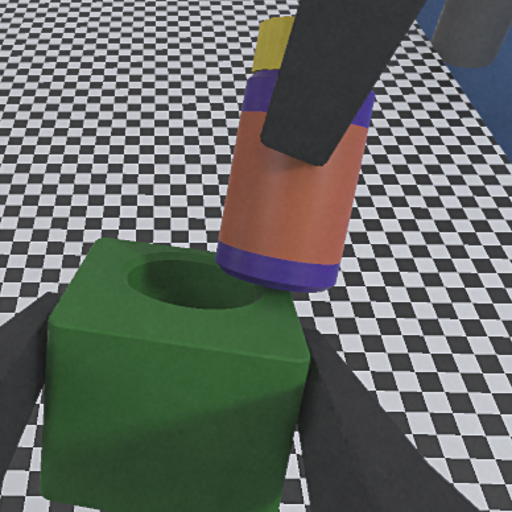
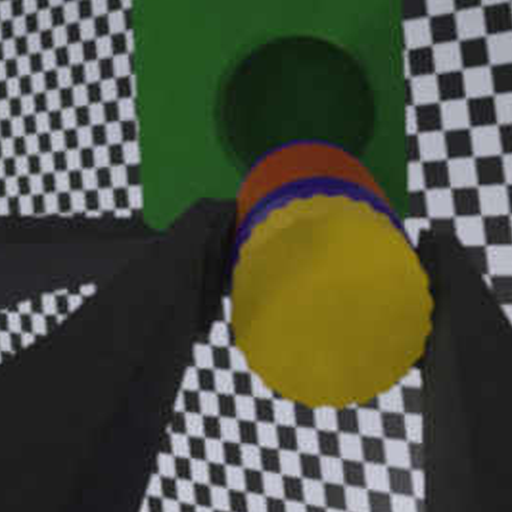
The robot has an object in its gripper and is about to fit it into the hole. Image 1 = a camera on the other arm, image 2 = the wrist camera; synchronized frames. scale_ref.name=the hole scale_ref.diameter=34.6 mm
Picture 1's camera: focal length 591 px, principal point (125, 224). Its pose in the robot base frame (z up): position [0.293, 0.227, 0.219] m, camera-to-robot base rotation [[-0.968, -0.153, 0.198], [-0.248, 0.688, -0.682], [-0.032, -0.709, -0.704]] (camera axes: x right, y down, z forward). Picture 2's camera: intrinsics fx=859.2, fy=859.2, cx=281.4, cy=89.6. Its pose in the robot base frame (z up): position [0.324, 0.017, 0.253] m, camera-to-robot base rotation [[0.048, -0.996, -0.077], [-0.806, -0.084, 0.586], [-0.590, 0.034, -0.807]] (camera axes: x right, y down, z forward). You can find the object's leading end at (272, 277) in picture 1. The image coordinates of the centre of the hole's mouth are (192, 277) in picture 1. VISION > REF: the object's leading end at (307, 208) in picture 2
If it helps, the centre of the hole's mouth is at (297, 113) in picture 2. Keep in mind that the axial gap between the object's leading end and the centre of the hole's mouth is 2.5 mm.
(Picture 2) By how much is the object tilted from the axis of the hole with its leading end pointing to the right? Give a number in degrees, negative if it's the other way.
-9.7
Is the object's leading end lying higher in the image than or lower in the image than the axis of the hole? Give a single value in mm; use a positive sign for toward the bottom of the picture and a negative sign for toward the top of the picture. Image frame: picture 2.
21
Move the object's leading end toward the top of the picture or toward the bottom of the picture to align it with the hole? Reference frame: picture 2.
Up
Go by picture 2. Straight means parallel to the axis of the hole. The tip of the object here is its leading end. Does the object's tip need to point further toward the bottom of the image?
Yes
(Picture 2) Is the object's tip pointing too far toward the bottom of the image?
No
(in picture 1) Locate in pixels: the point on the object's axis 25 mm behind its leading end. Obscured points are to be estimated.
(290, 183)
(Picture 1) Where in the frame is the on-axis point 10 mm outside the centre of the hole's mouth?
(196, 242)
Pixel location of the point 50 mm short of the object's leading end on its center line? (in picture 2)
(324, 282)
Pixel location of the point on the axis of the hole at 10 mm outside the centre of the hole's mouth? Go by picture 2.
(291, 117)
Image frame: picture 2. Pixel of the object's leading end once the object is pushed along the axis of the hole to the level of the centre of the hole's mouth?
(308, 206)
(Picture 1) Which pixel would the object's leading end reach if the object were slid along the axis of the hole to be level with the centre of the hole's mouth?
(271, 286)
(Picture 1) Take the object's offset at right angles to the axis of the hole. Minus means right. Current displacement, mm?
-21 mm
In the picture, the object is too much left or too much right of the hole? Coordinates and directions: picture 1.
Too much right
